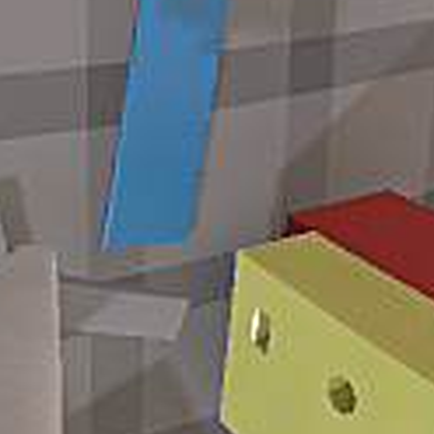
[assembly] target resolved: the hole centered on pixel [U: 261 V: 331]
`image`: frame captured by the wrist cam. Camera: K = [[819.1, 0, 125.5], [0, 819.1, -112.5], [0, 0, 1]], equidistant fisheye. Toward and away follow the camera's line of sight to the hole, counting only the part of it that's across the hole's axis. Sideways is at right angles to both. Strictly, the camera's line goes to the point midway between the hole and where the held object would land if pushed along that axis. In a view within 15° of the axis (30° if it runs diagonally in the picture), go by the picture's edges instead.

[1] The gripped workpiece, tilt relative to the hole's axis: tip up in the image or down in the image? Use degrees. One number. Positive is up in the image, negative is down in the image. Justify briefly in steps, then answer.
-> Tip at [179, 315]
20 mm back along its center line: [67, 302]
If it were straight, that would be at [59, 339]
The difference has a component of 33.7 px up in the image
At about 6.59 px/mm, that's 33.7 / 6.59 = 5.1 mm
Its tail end leans asin(5.1 / 20) = 15° that way, so its tip points down in the image
Final answer: -15

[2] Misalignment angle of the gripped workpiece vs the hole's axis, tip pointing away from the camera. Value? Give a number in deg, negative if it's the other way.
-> 12

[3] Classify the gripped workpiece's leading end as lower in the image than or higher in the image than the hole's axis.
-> Higher

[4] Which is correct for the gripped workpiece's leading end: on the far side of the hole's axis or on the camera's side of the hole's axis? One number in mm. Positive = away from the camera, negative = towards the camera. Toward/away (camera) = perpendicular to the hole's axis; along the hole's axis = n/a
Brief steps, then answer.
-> Tip at [179, 315], hole at [261, 331]
Gap along the axis ≈ 26.3 mm
Pushed straight in, it lands at [313, 280]
Its miss has a component of 63.7 px towards the camera
Scale that way ≈ 3.0 px/mm
Offset = 63.7 / 3.0 = 21.2 mm
Final answer: -21.2
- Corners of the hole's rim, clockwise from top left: [256, 308], [270, 318], [265, 355], [252, 344]
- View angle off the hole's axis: 59°
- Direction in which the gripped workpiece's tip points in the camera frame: [0.84, 0.35, 0.42]
